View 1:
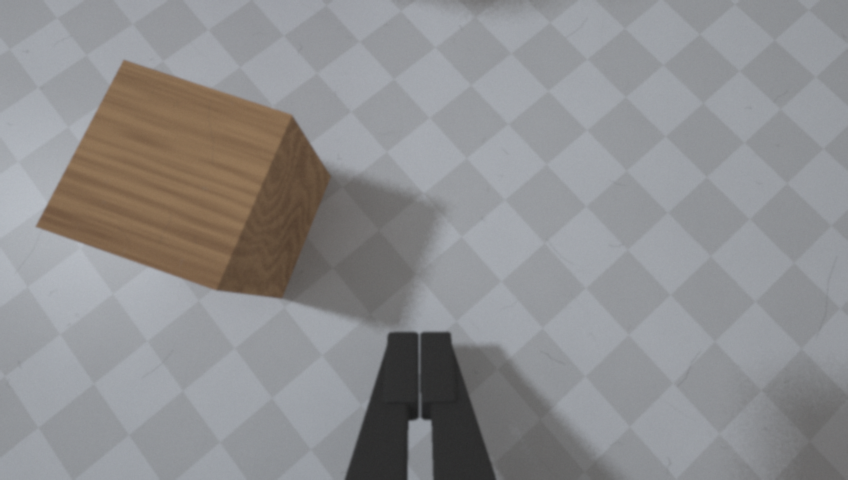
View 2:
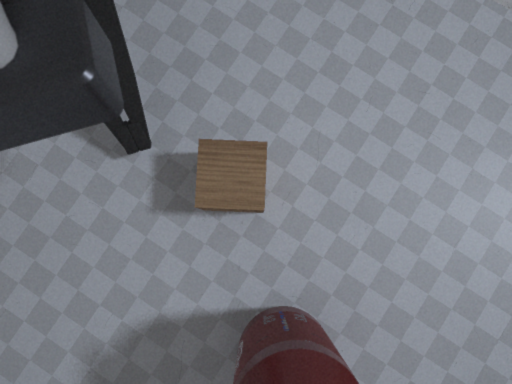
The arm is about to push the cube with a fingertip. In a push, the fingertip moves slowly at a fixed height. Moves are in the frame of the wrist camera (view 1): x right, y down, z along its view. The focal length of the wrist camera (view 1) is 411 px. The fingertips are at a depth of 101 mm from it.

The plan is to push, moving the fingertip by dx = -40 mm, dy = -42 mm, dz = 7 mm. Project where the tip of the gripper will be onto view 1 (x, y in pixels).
[267, 174]

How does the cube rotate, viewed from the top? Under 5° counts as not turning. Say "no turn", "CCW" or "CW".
CCW

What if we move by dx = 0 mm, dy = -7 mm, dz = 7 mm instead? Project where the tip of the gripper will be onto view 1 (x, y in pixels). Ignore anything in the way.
[419, 308]
